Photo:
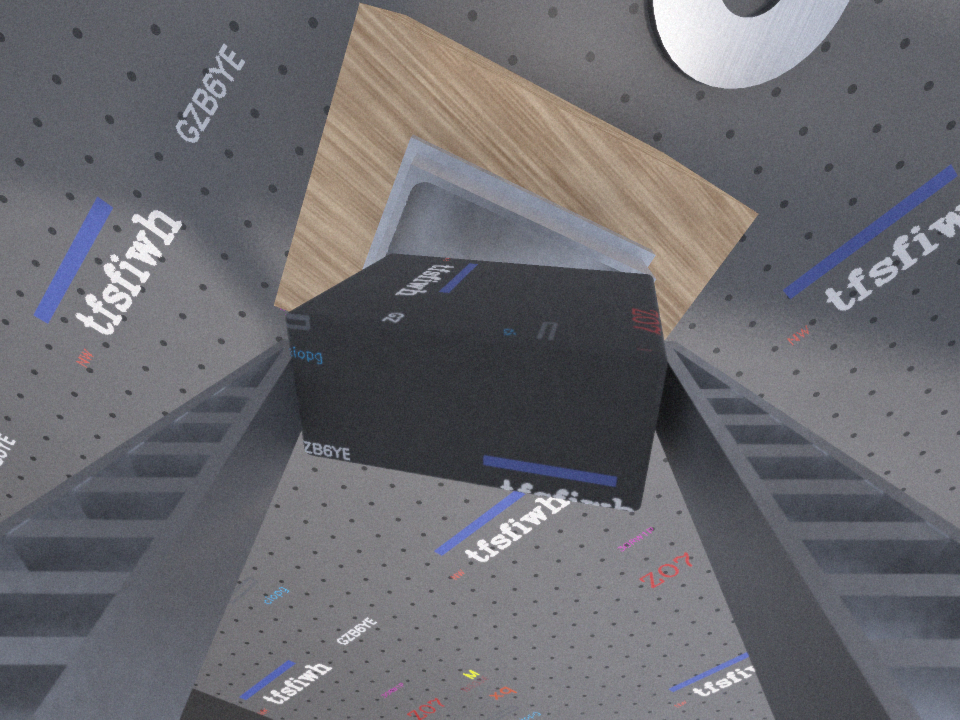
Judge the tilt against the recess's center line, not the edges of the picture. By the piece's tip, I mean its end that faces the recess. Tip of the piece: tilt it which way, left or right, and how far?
13° to the left
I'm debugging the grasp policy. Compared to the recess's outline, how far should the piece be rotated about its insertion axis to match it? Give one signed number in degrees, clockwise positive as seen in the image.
25°
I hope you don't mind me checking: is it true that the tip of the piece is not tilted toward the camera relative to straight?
Yes
